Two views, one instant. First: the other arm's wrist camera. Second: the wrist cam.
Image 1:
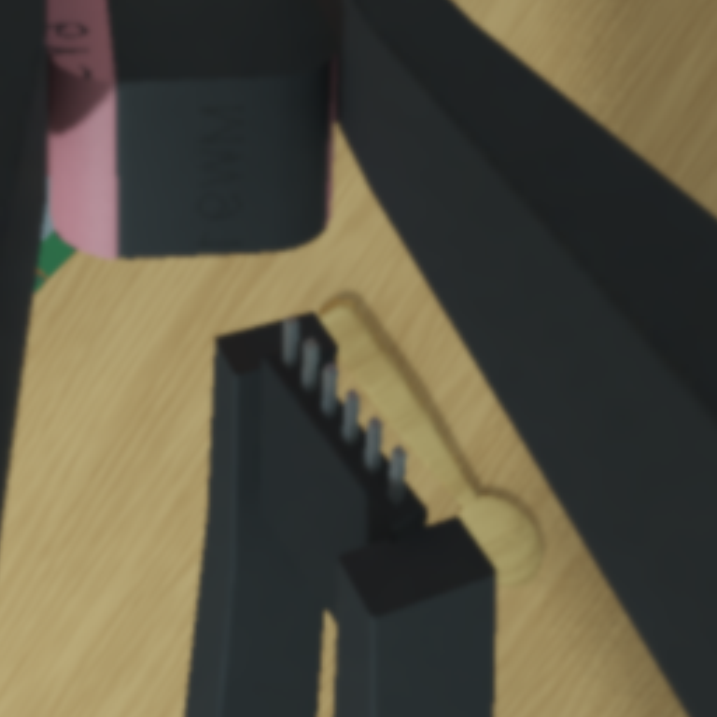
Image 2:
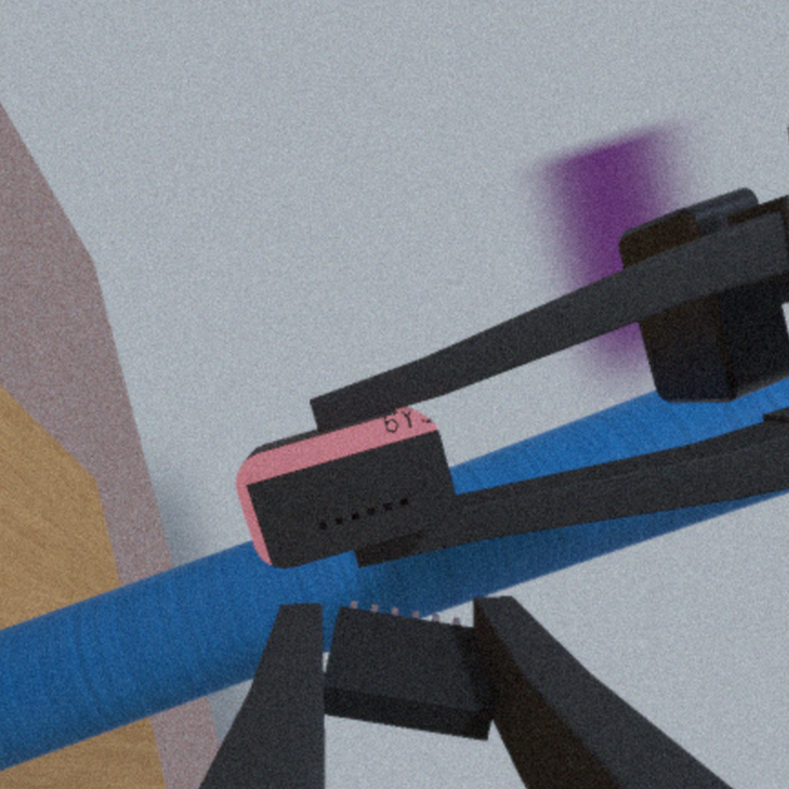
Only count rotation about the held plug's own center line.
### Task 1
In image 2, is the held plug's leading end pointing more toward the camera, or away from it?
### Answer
Away

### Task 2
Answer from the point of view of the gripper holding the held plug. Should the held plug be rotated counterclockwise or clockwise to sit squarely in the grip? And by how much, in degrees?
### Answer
Counterclockwise, 9.1°
